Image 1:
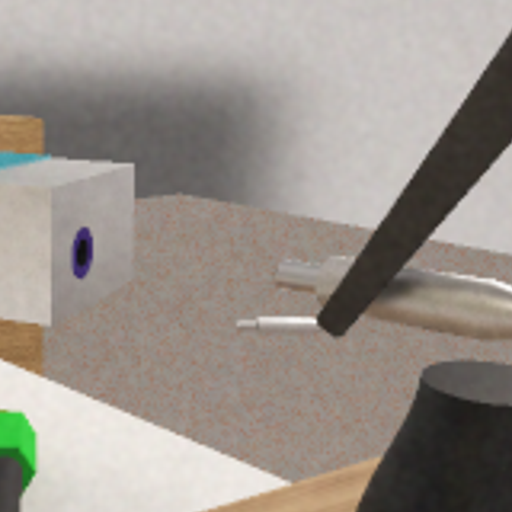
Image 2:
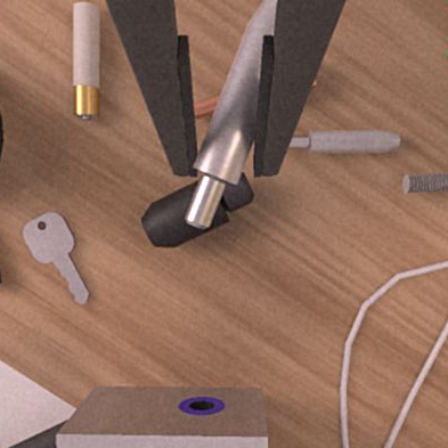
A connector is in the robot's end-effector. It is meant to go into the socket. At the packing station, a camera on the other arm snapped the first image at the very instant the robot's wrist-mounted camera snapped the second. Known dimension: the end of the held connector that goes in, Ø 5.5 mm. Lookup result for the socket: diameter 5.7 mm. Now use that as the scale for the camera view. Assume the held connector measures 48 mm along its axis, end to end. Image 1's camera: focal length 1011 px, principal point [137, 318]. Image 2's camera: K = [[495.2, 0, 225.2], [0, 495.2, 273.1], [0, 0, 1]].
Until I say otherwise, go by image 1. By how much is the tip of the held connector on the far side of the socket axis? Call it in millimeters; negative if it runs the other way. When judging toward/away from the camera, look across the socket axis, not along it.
+1.1
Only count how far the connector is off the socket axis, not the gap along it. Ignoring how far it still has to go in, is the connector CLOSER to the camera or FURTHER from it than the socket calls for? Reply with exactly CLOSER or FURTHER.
FURTHER
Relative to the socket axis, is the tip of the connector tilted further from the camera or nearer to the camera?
further
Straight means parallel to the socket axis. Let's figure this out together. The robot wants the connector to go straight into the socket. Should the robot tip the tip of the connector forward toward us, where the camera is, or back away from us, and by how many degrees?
Forward toward us, 22 degrees.
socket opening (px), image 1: [82, 253]
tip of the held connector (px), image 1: [280, 273]
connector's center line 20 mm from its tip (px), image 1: [375, 290]
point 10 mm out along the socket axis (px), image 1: [129, 258]
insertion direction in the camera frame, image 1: [-0.93, -0.12, 0.35]
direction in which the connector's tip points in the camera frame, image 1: [-0.73, -0.18, 0.66]
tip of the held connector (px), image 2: [195, 225]
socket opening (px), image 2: [202, 405]
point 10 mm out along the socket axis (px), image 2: [201, 362]
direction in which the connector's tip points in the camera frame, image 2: [-0.37, 0.91, 0.16]
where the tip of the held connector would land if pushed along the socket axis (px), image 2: [197, 405]
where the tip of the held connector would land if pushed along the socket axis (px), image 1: [84, 252]
